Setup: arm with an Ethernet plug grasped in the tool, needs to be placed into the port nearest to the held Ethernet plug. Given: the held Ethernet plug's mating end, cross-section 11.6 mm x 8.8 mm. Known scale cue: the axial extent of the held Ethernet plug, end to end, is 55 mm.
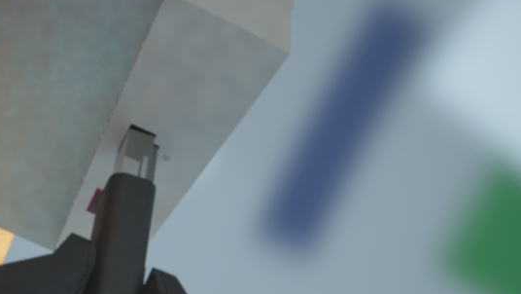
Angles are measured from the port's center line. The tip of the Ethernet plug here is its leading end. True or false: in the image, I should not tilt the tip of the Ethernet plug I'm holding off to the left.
True

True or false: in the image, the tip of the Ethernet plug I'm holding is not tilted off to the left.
False

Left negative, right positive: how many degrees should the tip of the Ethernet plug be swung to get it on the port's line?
8.2°

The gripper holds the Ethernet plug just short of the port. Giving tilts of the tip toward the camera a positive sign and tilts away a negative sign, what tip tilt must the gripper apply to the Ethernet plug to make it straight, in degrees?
-1.5°

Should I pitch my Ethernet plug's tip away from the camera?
Yes.

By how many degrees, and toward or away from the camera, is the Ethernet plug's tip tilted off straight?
1.5 degrees, toward the camera.
